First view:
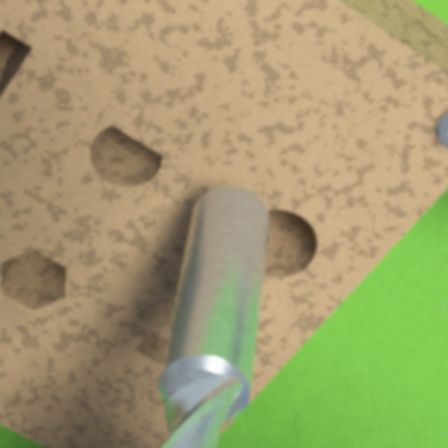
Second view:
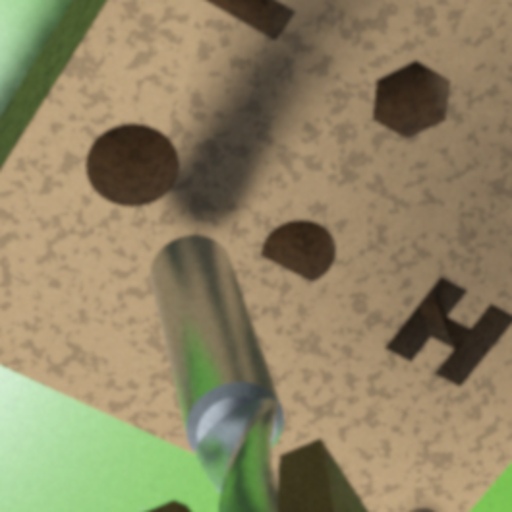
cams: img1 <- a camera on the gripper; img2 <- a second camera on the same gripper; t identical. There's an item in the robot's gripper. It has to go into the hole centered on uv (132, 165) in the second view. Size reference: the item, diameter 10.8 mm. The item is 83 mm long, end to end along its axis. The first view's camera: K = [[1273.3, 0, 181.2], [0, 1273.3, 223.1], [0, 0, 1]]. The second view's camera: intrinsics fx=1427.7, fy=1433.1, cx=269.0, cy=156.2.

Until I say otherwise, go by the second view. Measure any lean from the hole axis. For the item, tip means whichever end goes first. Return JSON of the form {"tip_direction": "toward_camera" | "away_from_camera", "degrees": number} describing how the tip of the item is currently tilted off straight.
{"tip_direction": "away_from_camera", "degrees": 3}

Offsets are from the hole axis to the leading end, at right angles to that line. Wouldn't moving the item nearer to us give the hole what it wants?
Yes

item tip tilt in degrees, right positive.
-5

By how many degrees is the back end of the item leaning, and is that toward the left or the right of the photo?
5°, toward the right.

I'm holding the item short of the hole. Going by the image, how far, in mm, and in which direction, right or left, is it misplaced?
6 mm, right
